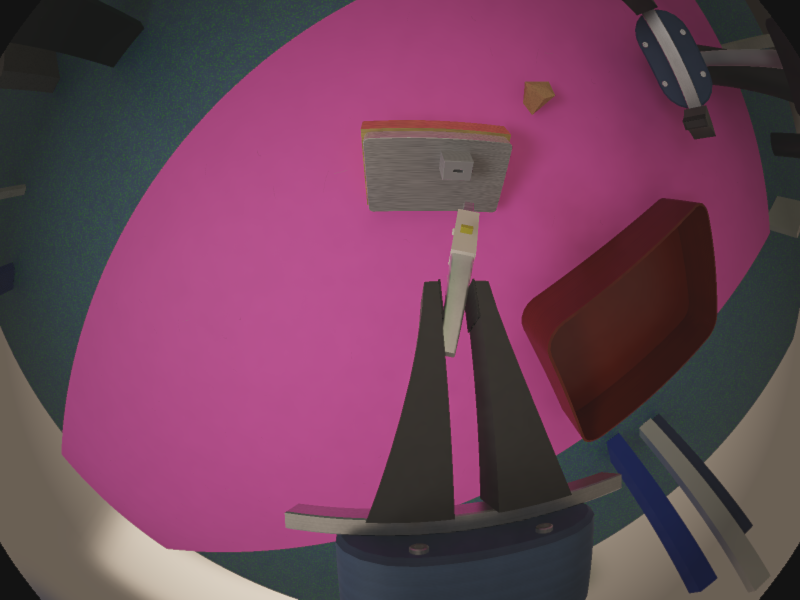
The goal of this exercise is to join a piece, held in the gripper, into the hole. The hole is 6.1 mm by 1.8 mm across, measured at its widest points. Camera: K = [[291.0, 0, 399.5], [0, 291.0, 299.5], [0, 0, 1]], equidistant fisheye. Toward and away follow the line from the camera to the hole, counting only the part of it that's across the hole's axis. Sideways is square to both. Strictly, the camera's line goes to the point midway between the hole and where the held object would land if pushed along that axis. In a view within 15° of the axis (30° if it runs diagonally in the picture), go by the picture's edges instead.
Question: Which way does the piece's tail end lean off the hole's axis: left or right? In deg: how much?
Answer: Left, 14 deg
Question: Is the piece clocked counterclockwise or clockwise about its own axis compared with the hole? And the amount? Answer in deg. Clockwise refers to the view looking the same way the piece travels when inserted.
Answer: Can't tell exactly from this view: probably between 21 deg clockwise and 8 deg counterclockwise. A closer look or another angle would help.
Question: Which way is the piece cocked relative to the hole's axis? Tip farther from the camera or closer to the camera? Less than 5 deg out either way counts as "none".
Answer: Farther
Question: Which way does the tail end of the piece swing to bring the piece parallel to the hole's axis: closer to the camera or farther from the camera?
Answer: Farther
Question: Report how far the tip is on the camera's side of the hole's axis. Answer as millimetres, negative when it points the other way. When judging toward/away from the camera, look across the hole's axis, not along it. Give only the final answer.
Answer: -1.4
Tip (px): [469, 203]
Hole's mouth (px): [458, 171]
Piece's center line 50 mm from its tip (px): [459, 274]
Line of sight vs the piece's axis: 33 deg
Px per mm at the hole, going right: 1.7
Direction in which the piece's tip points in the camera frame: [0.24, -0.78, 0.58]
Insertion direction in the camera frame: [-0.03, -0.82, 0.57]
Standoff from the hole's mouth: 30.3 mm
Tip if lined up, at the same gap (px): [468, 200]
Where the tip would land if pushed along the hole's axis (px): [458, 173]
